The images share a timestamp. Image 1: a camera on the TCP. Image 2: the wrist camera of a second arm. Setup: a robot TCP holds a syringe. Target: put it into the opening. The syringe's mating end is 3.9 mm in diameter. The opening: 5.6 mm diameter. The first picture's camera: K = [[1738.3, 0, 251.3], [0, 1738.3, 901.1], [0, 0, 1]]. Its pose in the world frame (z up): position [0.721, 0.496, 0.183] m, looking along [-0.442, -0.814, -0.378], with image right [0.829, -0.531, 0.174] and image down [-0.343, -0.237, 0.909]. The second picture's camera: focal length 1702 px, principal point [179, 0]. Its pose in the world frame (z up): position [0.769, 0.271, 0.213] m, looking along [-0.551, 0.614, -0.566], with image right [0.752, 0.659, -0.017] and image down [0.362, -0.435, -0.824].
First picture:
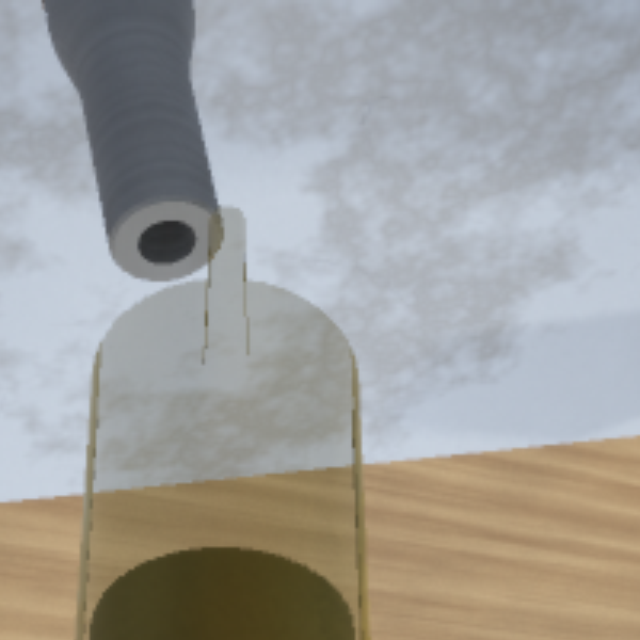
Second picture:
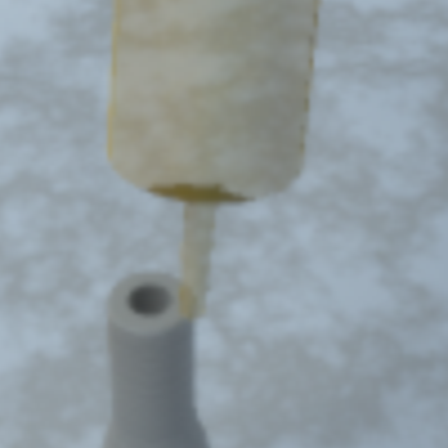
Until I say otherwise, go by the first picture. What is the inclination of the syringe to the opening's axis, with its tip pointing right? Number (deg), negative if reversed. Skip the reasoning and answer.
+8.9
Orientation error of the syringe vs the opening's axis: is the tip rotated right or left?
Right
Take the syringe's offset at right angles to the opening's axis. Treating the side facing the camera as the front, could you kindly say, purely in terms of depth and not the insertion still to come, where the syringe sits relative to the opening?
In front of it
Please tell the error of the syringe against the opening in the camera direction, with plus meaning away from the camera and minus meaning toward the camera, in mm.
-3.1 mm
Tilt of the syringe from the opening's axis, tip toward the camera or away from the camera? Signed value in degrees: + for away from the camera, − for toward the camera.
+9.1
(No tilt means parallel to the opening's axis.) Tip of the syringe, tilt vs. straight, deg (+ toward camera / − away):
-9.1°
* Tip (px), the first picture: [227, 220]
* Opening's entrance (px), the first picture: [167, 242]
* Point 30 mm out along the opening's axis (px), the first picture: [220, 503]
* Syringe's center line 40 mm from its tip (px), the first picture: [223, 550]
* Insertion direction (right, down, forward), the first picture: [-0.17, -0.91, 0.38]
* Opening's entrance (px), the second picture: [149, 299]
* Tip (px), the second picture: [191, 312]
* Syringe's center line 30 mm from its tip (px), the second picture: [209, 89]
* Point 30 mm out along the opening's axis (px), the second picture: [142, 109]
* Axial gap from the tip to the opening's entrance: 2.0 mm
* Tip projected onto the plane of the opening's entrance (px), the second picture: [192, 323]
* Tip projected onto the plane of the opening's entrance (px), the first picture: [223, 204]
